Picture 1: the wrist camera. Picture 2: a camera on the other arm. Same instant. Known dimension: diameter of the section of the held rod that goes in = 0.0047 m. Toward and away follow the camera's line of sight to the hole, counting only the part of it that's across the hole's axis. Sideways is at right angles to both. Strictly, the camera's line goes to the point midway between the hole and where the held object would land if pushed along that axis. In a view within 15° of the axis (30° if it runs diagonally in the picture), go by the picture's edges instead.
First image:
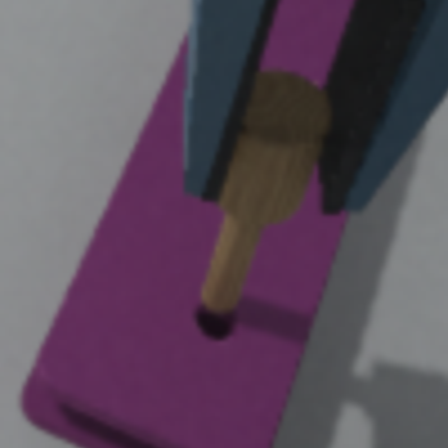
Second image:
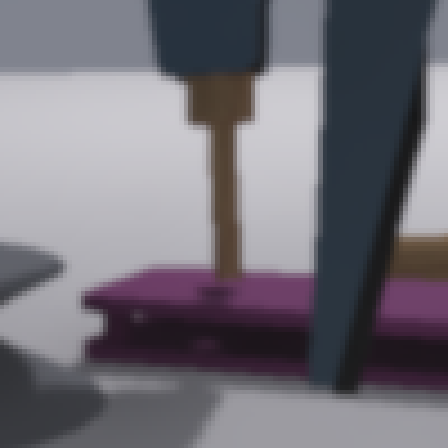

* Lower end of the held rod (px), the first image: (219,296)
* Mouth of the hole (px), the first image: (217,320)
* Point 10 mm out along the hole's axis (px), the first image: (241,278)
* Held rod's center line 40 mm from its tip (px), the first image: (281,109)
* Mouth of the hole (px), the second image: (212,289)
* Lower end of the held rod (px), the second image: (228,280)
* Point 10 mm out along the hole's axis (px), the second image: (211,228)
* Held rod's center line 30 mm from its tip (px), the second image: (220,92)
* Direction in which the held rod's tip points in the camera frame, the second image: [0.05, 1.00, 0.04]
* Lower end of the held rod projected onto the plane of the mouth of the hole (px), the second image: (229,289)
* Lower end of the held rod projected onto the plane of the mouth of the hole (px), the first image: (216,302)

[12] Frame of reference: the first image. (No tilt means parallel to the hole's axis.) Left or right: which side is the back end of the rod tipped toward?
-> Left

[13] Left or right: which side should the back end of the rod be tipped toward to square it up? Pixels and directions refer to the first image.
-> Right

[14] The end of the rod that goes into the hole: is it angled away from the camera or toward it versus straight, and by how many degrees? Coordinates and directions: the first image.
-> Away from the camera, 6.0°

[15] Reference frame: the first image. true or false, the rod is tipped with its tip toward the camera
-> false

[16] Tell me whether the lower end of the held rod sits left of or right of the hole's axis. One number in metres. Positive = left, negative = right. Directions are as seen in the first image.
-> 0.0012

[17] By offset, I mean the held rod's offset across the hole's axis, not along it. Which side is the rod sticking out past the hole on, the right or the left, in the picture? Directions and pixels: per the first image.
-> left

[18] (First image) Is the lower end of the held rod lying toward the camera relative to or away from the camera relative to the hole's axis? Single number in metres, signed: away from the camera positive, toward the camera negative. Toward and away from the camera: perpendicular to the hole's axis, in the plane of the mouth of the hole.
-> 0.0024

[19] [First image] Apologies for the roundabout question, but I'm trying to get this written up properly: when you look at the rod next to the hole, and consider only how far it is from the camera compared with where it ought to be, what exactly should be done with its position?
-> Move it closer to the camera

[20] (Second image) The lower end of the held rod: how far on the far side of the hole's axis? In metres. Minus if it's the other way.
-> -0.0003
